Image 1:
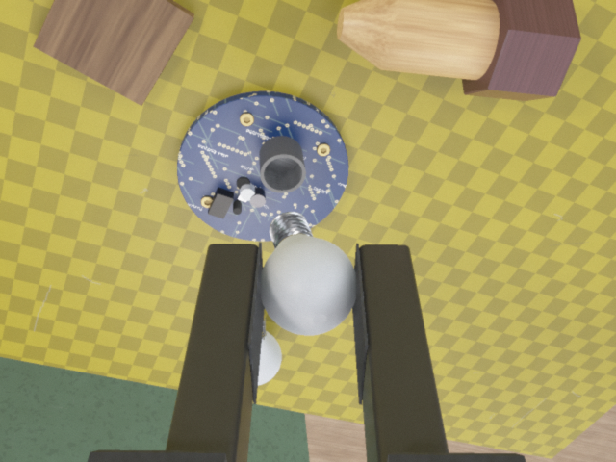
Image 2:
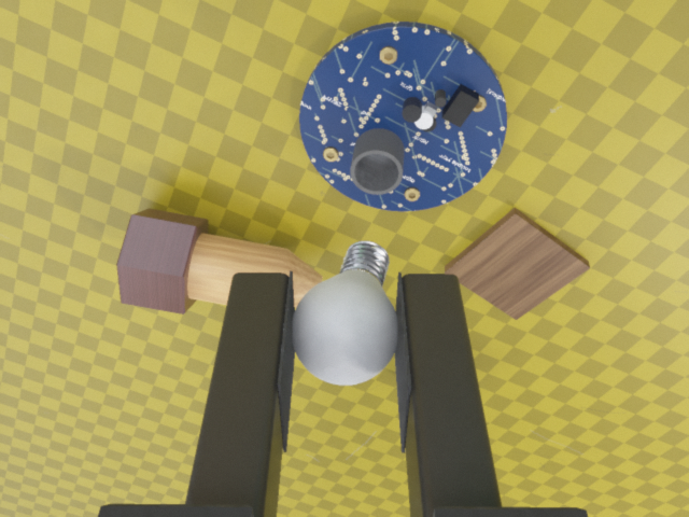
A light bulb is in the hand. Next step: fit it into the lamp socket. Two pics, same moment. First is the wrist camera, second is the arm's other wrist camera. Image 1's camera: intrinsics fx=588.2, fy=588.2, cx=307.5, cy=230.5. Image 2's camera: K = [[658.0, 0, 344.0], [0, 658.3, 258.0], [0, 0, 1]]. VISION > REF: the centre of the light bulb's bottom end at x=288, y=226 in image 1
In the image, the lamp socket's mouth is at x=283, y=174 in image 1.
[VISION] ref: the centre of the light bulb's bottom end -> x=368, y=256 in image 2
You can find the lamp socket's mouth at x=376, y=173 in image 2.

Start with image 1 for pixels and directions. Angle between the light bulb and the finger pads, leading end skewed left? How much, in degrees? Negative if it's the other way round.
13

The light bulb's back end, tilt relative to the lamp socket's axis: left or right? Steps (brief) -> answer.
Leading end at x=288, y=226
30 mm back along its center line: x=310, y=293
If it were straight, that would be at x=296, y=297
The difference has a component of 14.8 px right
At about 3.84 px/mm, that's 14.8 / 3.84 = 3.9 mm
Its back end leans asin(3.9 / 30) = 7° that way, so its leading end points left
Final answer: Right

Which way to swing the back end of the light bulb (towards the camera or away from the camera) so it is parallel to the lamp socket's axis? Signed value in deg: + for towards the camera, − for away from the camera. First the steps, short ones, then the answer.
Leading end at x=288, y=226
30 mm back along its center line: x=310, y=293
If it were straight, that would be at x=296, y=297
The difference has a component of 1.7 px towards the camera
At about 2.75 px/mm, that's 1.7 / 2.75 = 0.6 mm
Its back end leans asin(0.6 / 30) = 1° that way, so its leading end points away from the camera
Final answer: -1

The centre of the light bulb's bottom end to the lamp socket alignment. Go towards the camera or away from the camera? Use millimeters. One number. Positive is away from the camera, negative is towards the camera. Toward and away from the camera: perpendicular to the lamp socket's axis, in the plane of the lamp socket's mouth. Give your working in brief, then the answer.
Image 1: leading end at x=288, y=226, lamp socket at x=283, y=174
Image 2: leading end at x=368, y=256, lamp socket at x=376, y=173
Let g be the gap along the axis, d the offset away from image 1's camera, and s the offset to the right in image 1
s ≈ -0.2 mm
In image 1 it looks 15.8 mm out along the axis: 0.54 g + 0.84 d = 15.8
In image 2 it looks 22.3 mm out along the axis: 0.55 g - 0.83 d + 0.12 s = 22.3
Solving: g = 35.0 mm, d = -3.7 mm
Final answer: 3.7
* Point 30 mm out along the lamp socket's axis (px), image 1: x=288, y=226
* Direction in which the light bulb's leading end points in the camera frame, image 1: [-0.22, -0.58, 0.78]
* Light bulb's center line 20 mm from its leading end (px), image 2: x=351, y=309
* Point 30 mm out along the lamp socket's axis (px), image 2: x=368, y=234
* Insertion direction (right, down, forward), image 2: [0.11, -0.65, 0.75]
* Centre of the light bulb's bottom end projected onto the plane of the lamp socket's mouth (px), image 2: x=377, y=183
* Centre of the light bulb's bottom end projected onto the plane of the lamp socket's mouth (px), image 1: x=281, y=165

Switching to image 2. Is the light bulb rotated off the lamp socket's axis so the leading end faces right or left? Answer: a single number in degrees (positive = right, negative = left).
7

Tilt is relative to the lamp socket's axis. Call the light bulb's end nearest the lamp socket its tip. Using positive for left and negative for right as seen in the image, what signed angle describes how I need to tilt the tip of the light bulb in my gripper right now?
7°

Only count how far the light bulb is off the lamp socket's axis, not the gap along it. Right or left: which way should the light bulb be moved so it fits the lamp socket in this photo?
left

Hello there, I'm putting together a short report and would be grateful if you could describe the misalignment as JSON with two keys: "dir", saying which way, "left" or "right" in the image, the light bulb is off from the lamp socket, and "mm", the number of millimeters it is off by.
{"dir": "right", "mm": 0.7}
